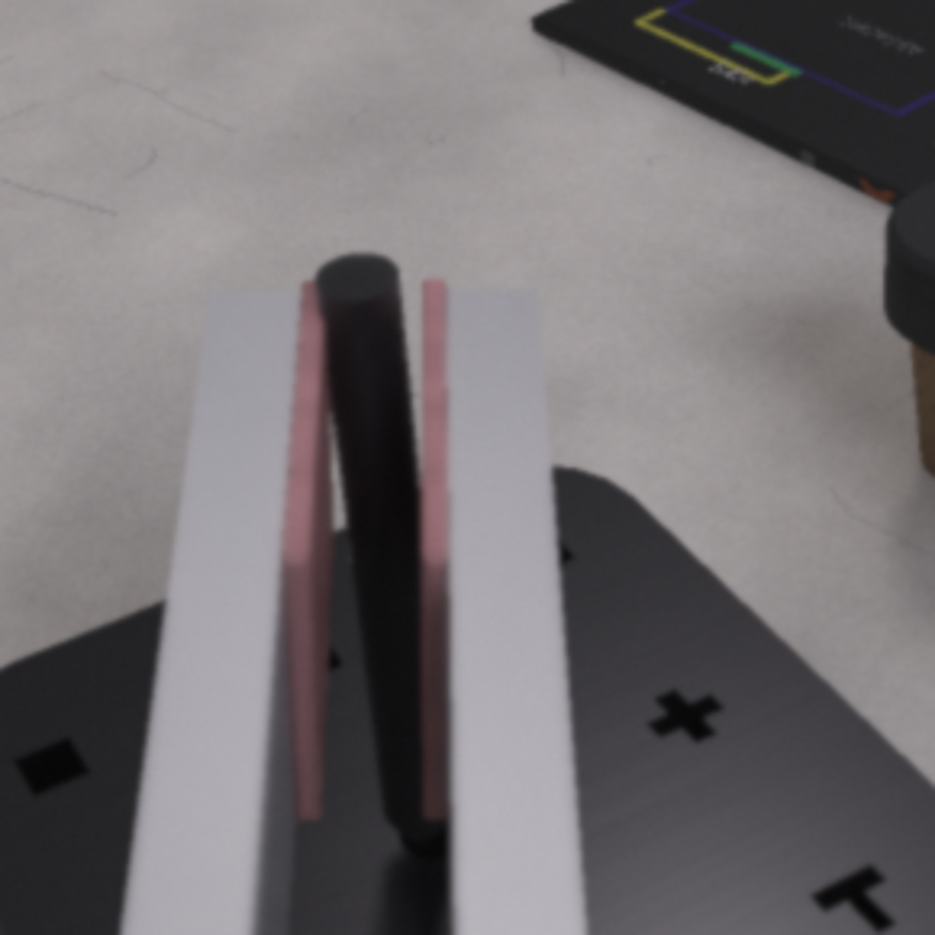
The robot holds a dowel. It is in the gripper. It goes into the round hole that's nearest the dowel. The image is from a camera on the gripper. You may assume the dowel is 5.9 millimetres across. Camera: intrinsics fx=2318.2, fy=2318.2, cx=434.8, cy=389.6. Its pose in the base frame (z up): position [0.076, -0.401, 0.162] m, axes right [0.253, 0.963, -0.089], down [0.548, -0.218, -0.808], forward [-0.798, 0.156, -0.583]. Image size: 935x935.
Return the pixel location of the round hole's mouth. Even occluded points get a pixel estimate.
(435, 831)
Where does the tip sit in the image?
(421, 836)
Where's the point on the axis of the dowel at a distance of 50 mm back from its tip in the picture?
(365, 351)
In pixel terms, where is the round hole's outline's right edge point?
(472, 826)
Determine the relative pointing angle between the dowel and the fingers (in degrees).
89°
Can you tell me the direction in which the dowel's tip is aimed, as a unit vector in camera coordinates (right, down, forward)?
[0.07, 0.80, 0.60]
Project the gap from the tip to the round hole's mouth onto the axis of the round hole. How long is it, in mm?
0.8 mm
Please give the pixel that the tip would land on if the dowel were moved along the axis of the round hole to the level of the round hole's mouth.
(422, 843)
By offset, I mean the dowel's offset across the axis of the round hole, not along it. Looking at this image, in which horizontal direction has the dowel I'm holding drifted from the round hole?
To the left.
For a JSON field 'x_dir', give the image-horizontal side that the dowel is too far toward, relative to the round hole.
left
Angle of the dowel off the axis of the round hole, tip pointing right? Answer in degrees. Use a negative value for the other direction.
-1
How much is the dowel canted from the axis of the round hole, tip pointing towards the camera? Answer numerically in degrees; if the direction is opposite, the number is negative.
-1
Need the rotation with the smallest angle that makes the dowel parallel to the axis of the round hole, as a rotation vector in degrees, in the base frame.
[0, -1, 0]
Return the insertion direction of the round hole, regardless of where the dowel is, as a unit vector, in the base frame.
[0.00, 0.00, -1.00]
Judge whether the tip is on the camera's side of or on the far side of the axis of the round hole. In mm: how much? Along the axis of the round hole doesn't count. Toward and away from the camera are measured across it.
camera's side, 1.1 mm
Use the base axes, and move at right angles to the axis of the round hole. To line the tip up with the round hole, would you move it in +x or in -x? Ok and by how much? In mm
-x, 0.9 mm
